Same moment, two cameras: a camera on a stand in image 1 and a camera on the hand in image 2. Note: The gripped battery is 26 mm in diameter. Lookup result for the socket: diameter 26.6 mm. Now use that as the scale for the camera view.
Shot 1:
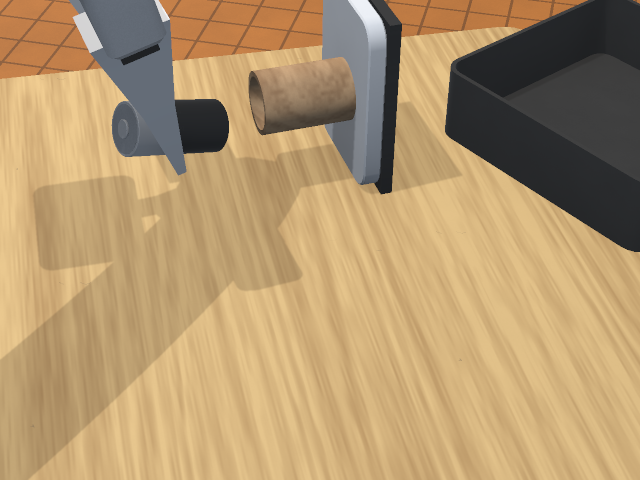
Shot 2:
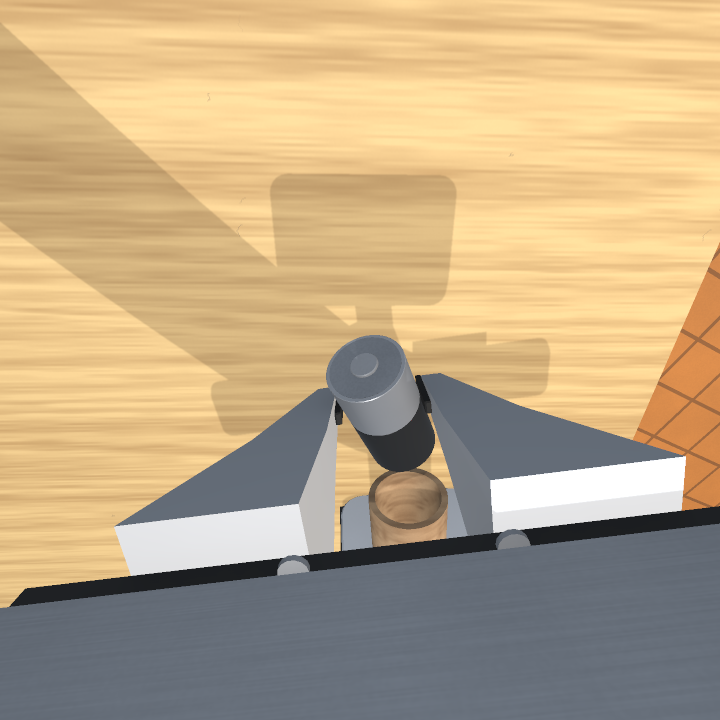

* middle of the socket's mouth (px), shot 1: (257, 103)
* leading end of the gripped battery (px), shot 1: (214, 125)
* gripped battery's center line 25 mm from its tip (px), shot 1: (171, 127)
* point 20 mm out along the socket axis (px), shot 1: (217, 109)
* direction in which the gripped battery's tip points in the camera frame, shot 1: [0.79, -0.09, 0.61]
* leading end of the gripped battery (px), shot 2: (402, 441)
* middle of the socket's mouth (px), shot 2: (407, 496)
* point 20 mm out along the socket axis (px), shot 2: (407, 459)
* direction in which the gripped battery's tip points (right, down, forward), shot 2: [0.30, 0.60, 0.74]
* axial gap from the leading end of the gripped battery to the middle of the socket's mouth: 2.18 cm
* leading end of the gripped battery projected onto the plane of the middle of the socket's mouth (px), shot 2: (403, 480)
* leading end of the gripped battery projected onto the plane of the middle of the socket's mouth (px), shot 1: (257, 118)

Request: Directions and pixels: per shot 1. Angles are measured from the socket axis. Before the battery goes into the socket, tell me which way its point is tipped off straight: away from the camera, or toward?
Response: Away

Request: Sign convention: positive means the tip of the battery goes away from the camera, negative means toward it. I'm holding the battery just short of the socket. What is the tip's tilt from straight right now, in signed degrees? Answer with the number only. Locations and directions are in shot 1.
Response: 23

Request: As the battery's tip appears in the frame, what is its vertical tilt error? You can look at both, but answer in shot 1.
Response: Tip tilted down

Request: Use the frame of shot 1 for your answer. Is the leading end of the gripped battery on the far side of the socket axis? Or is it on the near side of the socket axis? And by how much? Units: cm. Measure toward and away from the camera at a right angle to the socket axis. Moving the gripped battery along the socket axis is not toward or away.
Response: 0.41 cm to the far side

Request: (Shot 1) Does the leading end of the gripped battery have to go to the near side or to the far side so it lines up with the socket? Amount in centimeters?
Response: 0.41 cm to the near side
